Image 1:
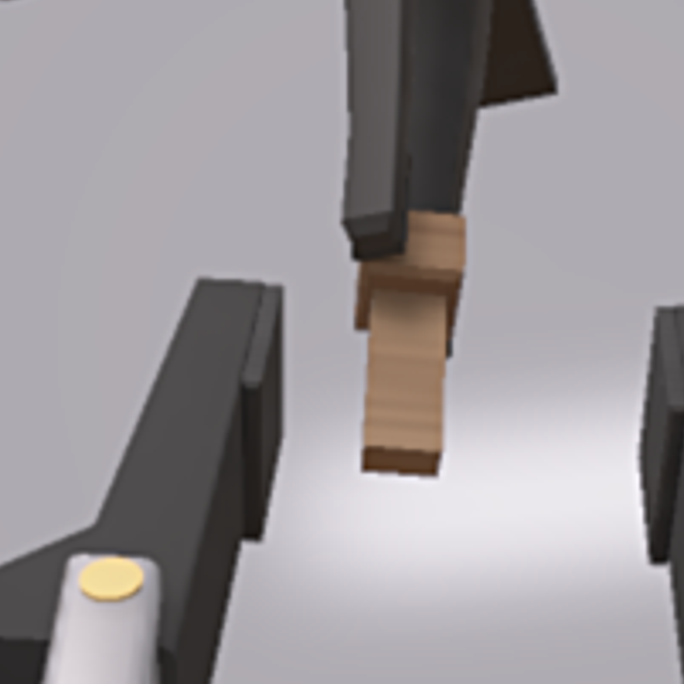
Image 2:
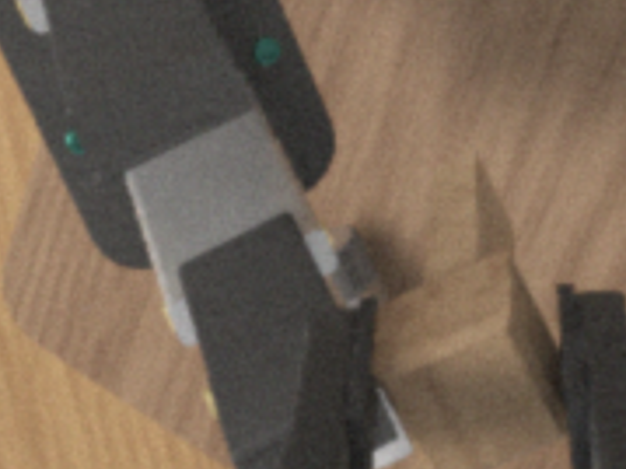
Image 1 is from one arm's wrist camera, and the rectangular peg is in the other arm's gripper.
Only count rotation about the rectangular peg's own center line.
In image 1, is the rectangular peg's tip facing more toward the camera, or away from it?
toward
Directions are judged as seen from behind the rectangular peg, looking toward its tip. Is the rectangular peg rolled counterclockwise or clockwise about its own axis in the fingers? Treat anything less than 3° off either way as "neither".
counterclockwise
